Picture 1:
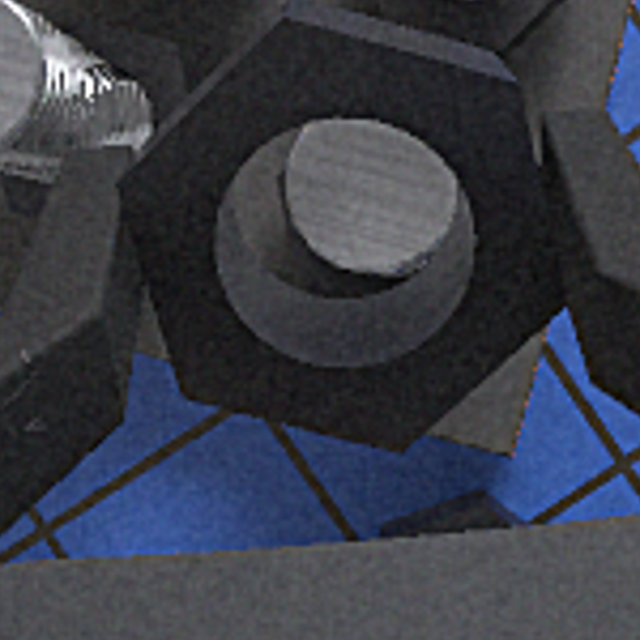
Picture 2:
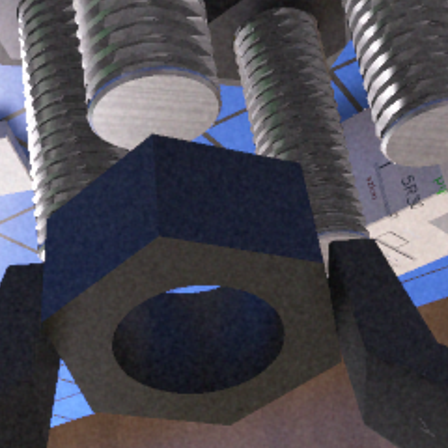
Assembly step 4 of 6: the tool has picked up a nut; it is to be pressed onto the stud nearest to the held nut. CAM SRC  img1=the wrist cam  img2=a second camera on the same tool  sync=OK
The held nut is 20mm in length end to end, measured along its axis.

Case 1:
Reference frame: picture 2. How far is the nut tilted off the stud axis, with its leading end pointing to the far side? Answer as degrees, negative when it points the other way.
18
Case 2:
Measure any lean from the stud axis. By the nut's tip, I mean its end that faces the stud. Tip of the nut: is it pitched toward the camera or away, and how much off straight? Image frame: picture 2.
Away, 18°
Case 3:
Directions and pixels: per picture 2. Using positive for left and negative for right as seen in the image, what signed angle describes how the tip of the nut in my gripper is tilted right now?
-3°
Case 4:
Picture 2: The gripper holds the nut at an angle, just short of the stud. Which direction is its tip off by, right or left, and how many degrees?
Right, 3 degrees
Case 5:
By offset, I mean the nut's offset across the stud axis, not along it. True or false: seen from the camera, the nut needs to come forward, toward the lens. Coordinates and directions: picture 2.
False
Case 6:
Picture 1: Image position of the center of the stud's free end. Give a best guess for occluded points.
(374, 182)
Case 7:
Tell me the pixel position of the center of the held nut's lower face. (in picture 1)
(343, 192)
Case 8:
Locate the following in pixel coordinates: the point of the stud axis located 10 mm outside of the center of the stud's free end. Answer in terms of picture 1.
(369, 175)
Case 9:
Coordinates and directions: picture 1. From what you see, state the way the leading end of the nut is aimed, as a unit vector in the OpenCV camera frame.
[-0.03, -0.23, 0.97]
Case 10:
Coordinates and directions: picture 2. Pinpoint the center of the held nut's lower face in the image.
(189, 241)
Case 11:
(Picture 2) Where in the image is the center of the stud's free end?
(156, 115)
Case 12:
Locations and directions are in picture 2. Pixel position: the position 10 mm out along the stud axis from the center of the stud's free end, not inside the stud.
(163, 165)
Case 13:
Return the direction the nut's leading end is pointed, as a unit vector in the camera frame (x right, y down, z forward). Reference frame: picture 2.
[-0.10, -0.74, 0.67]
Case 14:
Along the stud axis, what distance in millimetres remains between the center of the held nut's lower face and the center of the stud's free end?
26 mm
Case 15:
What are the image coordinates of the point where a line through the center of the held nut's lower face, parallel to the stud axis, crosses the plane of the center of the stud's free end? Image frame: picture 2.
(167, 103)
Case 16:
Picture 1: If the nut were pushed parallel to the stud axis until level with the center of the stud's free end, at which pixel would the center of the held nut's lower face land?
(359, 206)
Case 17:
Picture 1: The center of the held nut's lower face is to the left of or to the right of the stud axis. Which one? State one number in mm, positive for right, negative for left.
-2
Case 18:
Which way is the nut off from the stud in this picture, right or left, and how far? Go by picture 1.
Left, 2 mm
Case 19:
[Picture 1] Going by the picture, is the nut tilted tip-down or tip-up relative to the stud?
tip-up
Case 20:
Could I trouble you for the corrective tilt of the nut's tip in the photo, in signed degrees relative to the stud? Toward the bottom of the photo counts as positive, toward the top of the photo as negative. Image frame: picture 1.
+18°
